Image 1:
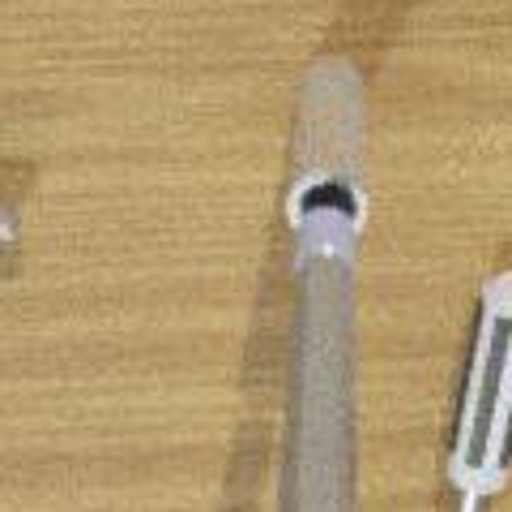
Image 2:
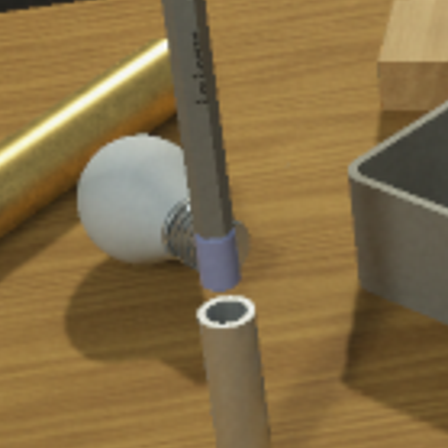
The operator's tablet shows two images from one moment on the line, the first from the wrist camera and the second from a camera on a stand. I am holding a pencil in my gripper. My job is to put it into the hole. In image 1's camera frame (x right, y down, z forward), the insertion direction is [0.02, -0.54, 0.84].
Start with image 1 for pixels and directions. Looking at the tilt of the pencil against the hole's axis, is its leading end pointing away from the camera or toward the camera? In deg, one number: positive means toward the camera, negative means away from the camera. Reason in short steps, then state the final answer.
Leading end at (325, 230)
50 mm back along its center line: (319, 423)
If it were straight, that would be at (319, 422)
The difference has a component of 1.0 px away from the camera
At about 6.35 px/mm, that's 1.0 / 6.35 = 0.2 mm
Its rear end leans asin(0.2 / 50) = 0° that way
Answer: 0

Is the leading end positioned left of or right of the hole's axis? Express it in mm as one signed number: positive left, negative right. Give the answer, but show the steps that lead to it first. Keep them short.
Leading end at (325, 230), hole at (327, 208)
Gap along the axis ≈ 7.6 mm
Pushed straight in, it lands at (326, 208)
Its miss has a component of 1.5 px left
Scale that way ≈ 6.06 px/mm
Offset = 1.5 / 6.06 = 0.2 mm
Answer: 0.2

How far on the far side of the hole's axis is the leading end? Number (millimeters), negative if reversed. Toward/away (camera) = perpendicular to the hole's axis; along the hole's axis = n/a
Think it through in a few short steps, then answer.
Image 1: leading end at (325, 230), hole at (327, 208)
Image 2: leading end at (221, 283), hole at (226, 311)
Let g be the gap along the axis, d the offset away from image 1's camera, and s the offset to the right in image 1
s ≈ -0.2 mm
In image 1 it looks 3.4 mm out along the axis: 0.47 g + 0.88 d = 3.4
In image 2 it looks 6.5 mm out along the axis: 0.84 g - 0.54 d - 0.02 s = 6.5
Solving: g = 7.6 mm, d = -0.2 mm
Answer: -0.2

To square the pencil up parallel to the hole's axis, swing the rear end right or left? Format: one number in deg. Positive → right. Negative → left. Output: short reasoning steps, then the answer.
Leading end at (325, 230)
50 mm back along its center line: (319, 423)
If it were straight, that would be at (319, 422)
The difference has a component of 0.2 px left
At about 7.89 px/mm, that's 0.2 / 7.89 = 0.0 mm
Its rear end leans asin(0.0 / 50) = 0° that way
Answer: 0
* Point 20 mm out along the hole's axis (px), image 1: (326, 271)
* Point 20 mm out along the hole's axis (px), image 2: (216, 236)
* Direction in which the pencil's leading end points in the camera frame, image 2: [0.06, 0.82, 0.57]
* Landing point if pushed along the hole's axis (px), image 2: (225, 311)

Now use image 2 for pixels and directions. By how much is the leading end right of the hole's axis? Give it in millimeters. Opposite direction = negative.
-0.2

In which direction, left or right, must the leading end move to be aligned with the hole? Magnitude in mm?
0.2 mm right

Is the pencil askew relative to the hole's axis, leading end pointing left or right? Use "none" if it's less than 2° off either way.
none

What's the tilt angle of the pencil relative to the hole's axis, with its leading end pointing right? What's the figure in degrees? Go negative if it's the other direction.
0
